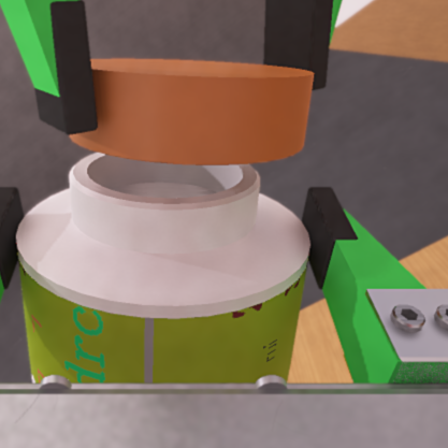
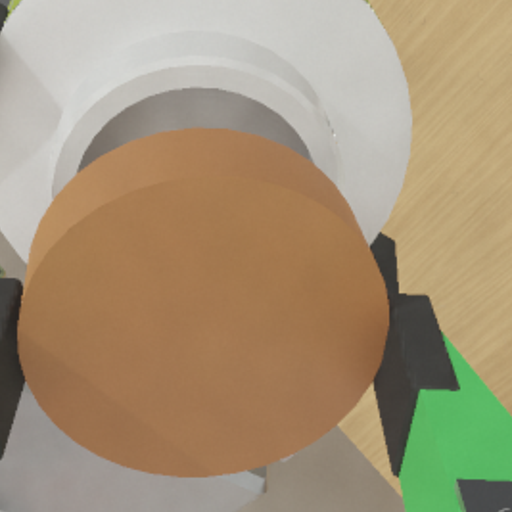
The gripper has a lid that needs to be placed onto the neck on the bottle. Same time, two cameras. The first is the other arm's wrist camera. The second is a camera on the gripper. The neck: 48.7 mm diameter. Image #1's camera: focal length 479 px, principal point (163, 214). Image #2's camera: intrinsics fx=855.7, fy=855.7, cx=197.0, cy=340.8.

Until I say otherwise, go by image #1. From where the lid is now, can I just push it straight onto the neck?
Not yet. Swing the lid's tail end 3 degrees nearer to the camera, pivoting on its leading end. Move the lid 4.7 mm to the left and 7.2 mm further from the camera. Then guide it straight on.
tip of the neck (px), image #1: (165, 168)
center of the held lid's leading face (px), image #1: (185, 136)
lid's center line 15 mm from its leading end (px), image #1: (189, 69)
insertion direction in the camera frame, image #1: [-0.02, 0.91, 0.41]
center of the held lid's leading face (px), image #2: (197, 287)
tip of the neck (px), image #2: (196, 205)
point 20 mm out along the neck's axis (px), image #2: (201, 275)
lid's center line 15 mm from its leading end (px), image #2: (205, 343)
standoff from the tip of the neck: 10.7 mm
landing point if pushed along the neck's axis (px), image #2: (195, 250)
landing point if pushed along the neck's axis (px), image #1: (183, 179)
